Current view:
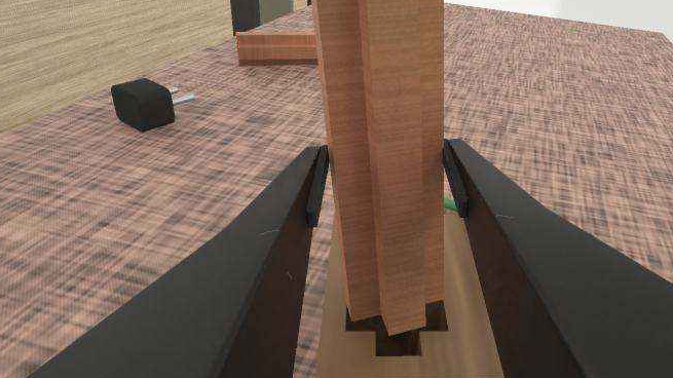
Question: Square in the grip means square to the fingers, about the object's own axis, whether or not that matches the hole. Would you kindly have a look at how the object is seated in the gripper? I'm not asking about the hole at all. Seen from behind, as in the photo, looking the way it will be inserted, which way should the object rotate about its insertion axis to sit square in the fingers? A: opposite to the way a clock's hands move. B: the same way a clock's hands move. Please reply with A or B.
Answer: B
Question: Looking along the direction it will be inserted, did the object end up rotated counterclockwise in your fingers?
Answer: Yes
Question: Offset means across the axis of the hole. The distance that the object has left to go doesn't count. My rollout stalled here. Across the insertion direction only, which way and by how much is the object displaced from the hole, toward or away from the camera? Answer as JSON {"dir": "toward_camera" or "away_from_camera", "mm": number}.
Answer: {"dir": "away_from_camera", "mm": 2.0}
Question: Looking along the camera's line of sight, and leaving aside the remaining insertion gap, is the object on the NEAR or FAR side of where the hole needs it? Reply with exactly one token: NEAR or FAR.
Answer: FAR
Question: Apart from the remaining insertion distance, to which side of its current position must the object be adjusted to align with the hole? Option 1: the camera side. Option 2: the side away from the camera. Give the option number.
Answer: 1
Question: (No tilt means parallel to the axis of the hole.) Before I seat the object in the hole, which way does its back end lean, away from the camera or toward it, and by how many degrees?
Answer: Away from the camera, by 3 degrees.
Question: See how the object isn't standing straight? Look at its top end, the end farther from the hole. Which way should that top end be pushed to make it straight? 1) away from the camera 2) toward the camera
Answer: 2
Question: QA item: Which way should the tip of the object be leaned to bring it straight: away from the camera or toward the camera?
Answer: The tip should be leaned 3° away from the camera.
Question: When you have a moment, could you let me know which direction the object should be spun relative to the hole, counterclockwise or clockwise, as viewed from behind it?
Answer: Clockwise
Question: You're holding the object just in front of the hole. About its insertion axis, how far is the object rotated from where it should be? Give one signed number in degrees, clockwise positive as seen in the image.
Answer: -13°
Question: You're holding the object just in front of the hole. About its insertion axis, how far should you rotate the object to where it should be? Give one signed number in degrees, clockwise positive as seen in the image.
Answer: +13°
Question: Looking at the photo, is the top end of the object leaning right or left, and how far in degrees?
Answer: Left, 7°
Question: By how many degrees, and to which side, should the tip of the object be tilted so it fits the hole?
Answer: 7° to the left
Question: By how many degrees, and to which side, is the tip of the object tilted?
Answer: 7° to the right
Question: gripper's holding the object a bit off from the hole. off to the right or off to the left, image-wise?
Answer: to the left
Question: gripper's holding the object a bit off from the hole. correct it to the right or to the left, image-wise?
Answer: to the right
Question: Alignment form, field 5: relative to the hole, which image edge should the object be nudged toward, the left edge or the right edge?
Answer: Right edge
